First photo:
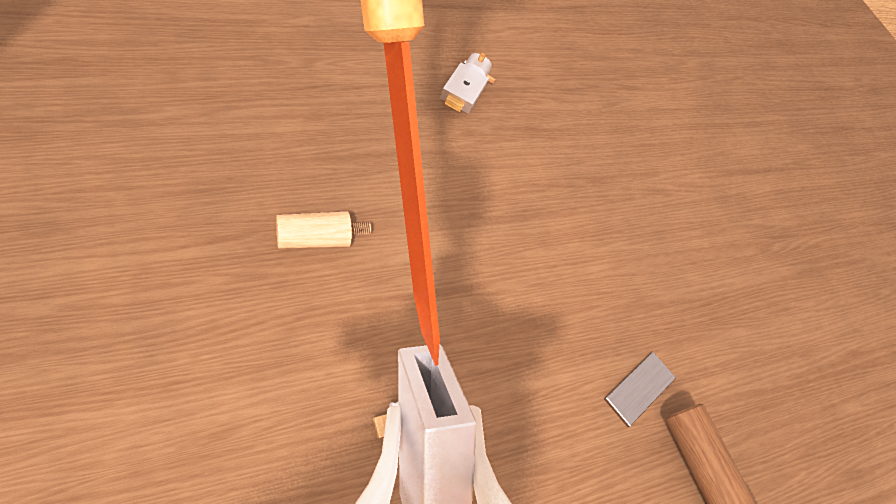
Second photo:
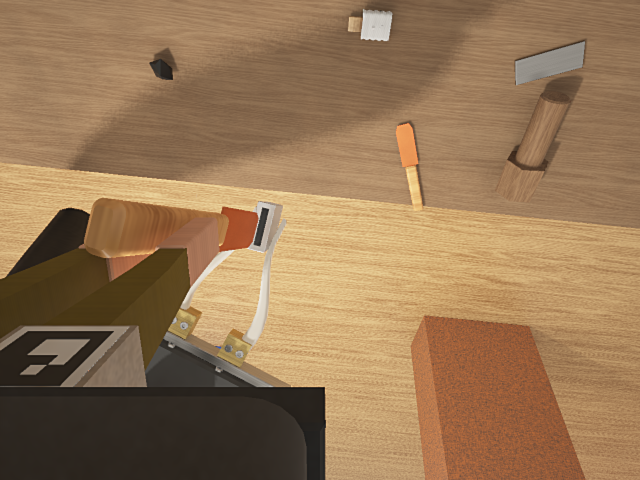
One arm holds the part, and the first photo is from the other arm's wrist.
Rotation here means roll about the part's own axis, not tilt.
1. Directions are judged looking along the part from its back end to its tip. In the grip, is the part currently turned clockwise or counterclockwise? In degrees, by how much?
clockwise, 15°
